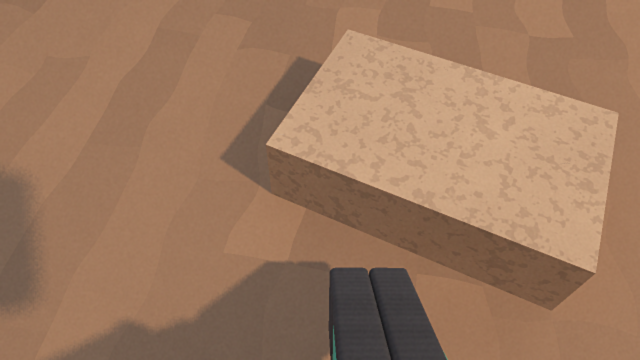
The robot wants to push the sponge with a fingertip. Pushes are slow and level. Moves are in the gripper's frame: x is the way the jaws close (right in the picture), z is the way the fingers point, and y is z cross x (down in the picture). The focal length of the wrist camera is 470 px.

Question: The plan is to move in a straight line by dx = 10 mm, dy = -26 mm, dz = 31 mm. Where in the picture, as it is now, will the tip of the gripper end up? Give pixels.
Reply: [393, 172]

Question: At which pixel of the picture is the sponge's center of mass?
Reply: [438, 154]

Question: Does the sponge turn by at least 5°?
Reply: Yes.

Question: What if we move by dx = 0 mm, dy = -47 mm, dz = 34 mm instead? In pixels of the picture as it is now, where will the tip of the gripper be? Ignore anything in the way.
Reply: [359, 100]
